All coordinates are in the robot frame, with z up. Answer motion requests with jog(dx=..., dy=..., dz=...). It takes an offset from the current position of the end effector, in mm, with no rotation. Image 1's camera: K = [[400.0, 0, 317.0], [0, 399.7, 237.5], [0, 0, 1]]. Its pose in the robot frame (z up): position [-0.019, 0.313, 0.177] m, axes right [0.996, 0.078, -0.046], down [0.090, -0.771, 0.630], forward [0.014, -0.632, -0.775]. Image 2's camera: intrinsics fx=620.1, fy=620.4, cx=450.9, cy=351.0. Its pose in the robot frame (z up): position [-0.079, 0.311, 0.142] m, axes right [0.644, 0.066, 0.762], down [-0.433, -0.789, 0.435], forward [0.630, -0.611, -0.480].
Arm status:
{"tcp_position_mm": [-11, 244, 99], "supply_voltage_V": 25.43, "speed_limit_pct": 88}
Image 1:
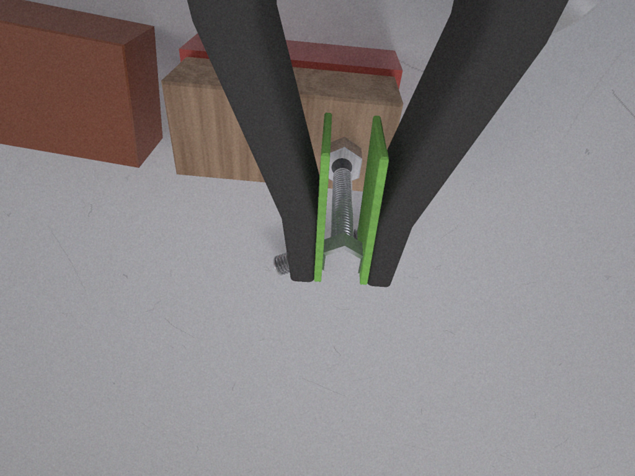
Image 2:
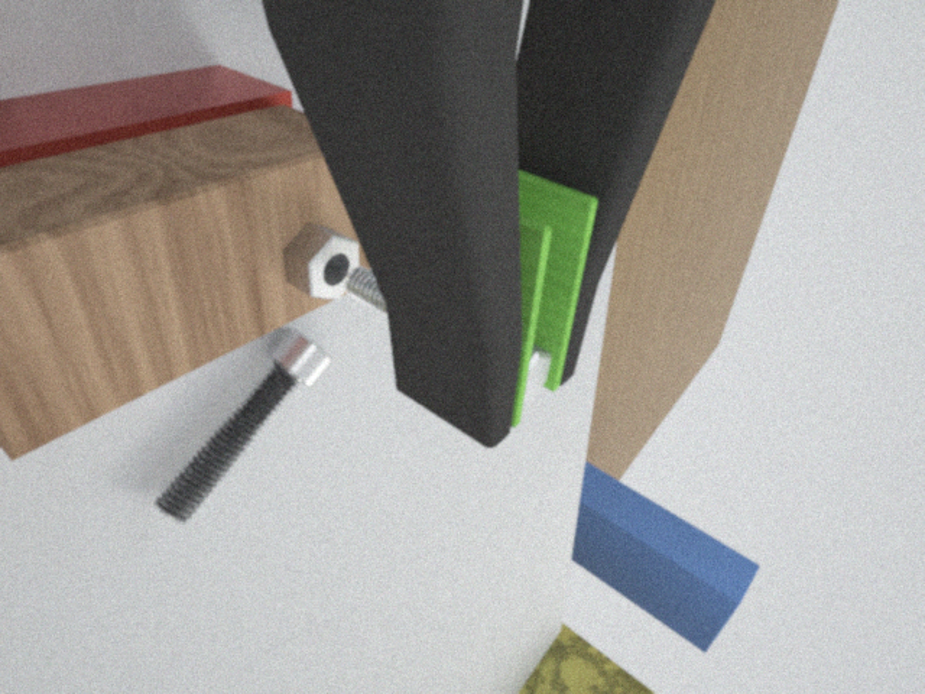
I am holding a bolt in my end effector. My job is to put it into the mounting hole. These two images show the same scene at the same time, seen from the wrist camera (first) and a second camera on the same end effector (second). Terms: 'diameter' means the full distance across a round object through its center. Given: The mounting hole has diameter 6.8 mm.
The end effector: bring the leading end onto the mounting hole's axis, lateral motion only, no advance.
jog(dx=0, dy=0, dz=0)

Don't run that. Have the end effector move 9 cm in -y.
jog(dx=0, dy=-90, dz=0)
